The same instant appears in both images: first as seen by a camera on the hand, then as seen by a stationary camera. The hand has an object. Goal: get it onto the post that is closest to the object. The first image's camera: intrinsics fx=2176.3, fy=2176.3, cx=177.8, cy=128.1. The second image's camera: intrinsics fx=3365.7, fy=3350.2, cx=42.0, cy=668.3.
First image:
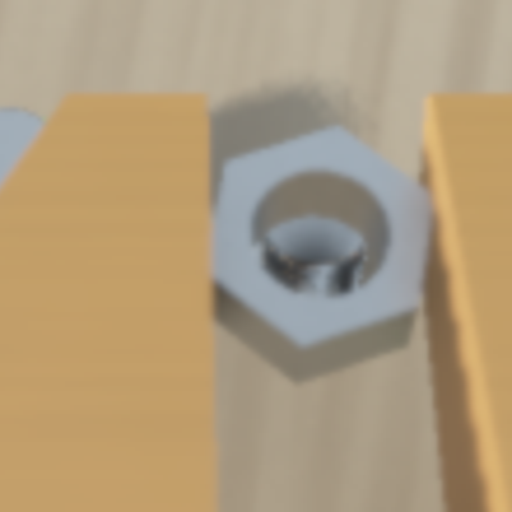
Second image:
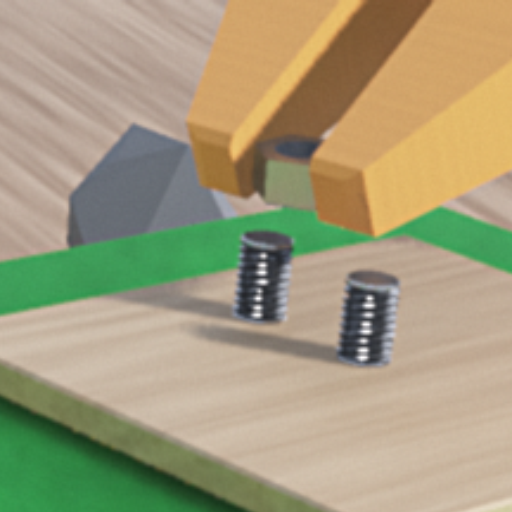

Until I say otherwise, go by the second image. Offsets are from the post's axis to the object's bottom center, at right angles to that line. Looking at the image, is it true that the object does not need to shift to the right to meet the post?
Yes

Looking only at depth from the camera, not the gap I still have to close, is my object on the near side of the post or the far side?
It's on the far side.

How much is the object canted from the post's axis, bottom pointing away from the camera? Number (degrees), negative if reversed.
3
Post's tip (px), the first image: (314, 209)
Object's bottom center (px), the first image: (314, 278)
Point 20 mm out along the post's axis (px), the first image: (342, 32)
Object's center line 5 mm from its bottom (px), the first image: (320, 233)
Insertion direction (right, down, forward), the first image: [0.00, 0.40, 0.92]
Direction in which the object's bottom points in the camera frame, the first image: [0.00, 0.46, 0.89]
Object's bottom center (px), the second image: (300, 195)
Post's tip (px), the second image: (267, 237)
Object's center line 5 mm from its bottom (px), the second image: (304, 151)
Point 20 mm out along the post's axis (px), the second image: (288, 55)
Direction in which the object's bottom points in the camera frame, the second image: [-0.04, 0.89, 0.46]
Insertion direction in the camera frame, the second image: [-0.08, 0.91, 0.41]
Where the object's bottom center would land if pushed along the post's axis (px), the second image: (296, 230)
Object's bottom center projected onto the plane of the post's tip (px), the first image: (309, 304)

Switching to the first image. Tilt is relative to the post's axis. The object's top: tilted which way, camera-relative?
Away from the camera.
